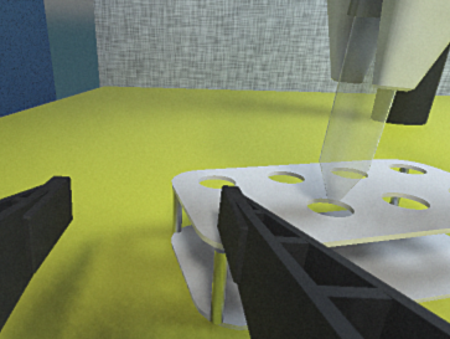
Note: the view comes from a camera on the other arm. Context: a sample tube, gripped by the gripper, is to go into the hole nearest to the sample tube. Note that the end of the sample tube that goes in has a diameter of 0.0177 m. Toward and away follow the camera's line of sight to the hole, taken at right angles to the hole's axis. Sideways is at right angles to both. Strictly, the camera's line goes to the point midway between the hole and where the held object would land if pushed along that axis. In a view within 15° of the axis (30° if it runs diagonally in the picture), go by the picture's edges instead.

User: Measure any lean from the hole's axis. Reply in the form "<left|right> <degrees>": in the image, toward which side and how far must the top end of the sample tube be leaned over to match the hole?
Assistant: left 3.0

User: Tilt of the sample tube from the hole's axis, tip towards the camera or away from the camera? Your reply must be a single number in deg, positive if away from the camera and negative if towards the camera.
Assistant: 7.2

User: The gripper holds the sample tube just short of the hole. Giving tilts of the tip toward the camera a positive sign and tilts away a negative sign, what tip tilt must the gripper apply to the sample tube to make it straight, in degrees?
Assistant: +7.2°
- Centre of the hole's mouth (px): (329, 207)
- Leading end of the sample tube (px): (333, 199)
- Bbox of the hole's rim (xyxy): [306, 198, 354, 217]
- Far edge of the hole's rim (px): (331, 199)
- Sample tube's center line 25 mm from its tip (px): (350, 141)
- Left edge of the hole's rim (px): (306, 202)
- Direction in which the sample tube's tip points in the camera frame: [-0.01, 0.85, 0.53]
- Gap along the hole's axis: 0.004 m
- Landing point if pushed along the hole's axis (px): (331, 209)
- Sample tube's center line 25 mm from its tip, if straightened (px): (346, 138)
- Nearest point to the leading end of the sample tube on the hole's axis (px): (331, 198)
